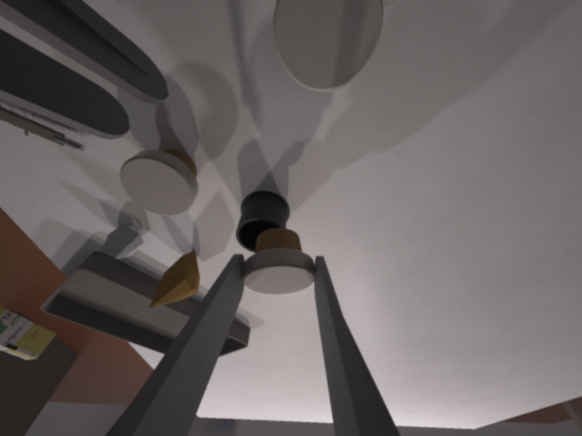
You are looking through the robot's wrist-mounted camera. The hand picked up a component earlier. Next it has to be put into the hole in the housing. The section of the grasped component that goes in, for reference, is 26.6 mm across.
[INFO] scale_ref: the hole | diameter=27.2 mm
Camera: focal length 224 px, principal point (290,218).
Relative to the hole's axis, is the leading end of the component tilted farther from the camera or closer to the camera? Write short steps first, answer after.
Leading end at (278,240)
20 mm back along its center line: (279,272)
If it were straight, that would be at (275,268)
The difference has a component of 5.0 px farther from the camera
At about 1.22 px/mm, that's 5.0 / 1.22 = 4.1 mm
Its tail end leans asin(4.1 / 20) = 12° that way, so its leading end points closer to the camera
So: Closer
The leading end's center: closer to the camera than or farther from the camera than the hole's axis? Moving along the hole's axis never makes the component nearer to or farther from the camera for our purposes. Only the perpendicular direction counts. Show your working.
Leading end at (278,240), hole at (260,237)
Gap along the axis ≈ 6.8 mm
Pushed straight in, it lands at (279,232)
Its miss has a component of 7.5 px closer to the camera
Scale that way ≈ 1.19 px/mm
Offset = 7.5 / 1.19 = 6.3 mm
So: Closer
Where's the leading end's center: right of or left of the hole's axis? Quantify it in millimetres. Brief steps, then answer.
Leading end at (278,240), hole at (260,237)
Gap along the axis ≈ 6.8 mm
Pushed straight in, it lands at (279,232)
Its miss has a component of 17.6 px right
Scale that way ≈ 1.65 px/mm
Offset = 17.6 / 1.65 = 10.7 mm
So: Right, 10.7 mm
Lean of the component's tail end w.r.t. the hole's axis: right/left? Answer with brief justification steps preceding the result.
Leading end at (278,240)
20 mm back along its center line: (279,272)
If it were straight, that would be at (275,268)
The difference has a component of 4.5 px right
At about 1.94 px/mm, that's 4.5 / 1.94 = 2.3 mm
Its tail end leans asin(2.3 / 20) = 7° that way, so its leading end points left
So: Right
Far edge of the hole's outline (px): (259,252)
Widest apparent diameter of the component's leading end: 42 px
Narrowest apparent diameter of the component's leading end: 23 px
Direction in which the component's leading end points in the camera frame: [-0.06, -0.79, 0.62]
